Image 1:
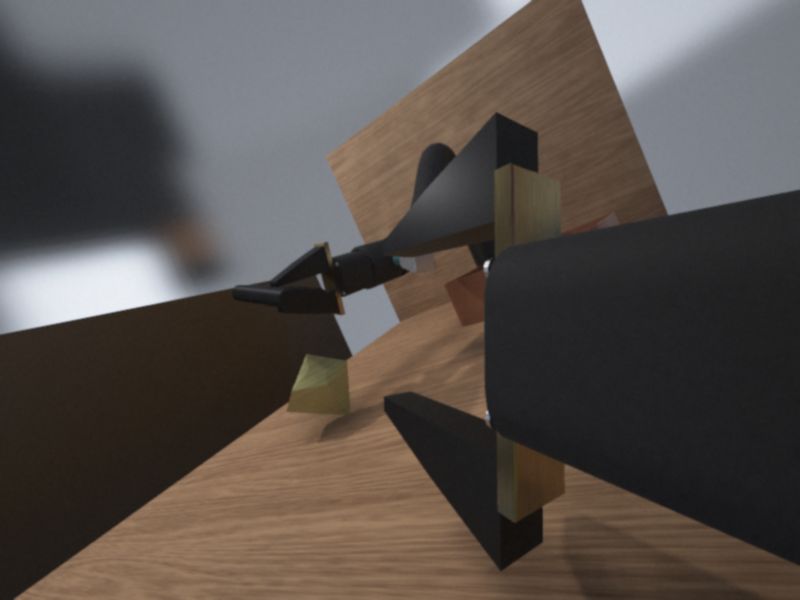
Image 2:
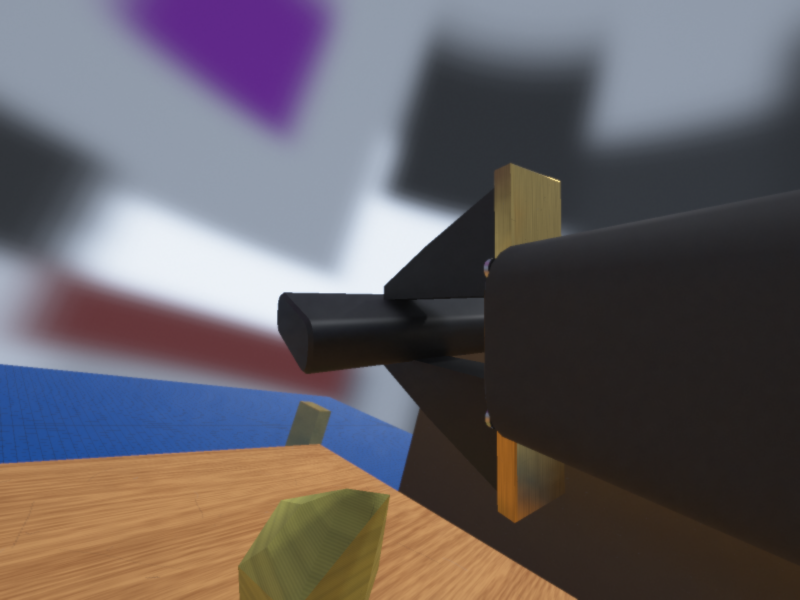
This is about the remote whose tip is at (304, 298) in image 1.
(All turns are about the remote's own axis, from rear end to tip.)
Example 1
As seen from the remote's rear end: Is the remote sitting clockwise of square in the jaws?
no

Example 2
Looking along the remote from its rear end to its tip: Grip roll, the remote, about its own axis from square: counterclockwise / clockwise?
counterclockwise

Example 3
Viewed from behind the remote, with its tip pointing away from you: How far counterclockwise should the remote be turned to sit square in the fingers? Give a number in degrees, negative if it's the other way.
-16
